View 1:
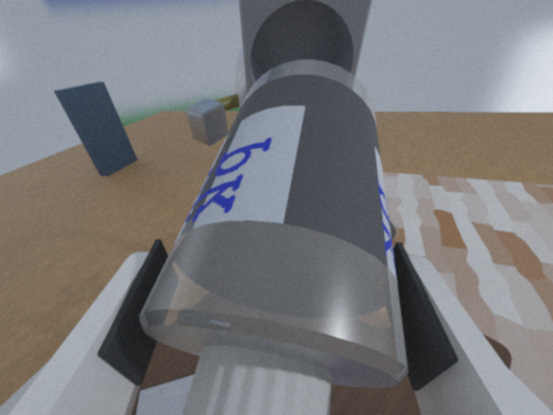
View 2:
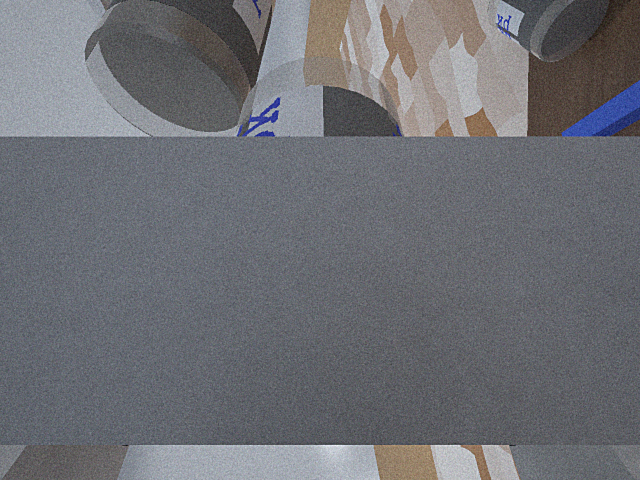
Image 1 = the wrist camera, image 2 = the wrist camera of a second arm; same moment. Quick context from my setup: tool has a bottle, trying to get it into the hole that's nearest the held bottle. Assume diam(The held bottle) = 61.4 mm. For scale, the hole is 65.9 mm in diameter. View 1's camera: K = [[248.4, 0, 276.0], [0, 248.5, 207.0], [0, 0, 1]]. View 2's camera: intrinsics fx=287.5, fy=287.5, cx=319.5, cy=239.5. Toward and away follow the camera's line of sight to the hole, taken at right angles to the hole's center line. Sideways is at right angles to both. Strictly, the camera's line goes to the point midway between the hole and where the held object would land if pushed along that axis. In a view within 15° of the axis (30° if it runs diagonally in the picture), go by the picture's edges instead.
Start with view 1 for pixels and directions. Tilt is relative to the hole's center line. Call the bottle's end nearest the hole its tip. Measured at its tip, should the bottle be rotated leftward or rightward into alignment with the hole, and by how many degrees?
Leftward, 12°
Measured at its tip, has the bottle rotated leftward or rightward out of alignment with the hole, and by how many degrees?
Rightward, 12°
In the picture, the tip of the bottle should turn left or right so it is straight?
left
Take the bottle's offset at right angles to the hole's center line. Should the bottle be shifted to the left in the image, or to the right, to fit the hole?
It should be shifted to the right.
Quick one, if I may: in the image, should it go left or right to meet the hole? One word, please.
right
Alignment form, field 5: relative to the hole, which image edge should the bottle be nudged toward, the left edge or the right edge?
Right edge
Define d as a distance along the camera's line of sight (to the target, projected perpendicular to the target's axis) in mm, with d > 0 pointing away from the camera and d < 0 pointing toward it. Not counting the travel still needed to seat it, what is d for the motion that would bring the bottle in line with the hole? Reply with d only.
-4.4
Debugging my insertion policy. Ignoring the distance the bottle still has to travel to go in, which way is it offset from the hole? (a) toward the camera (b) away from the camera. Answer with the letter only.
b
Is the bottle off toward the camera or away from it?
away
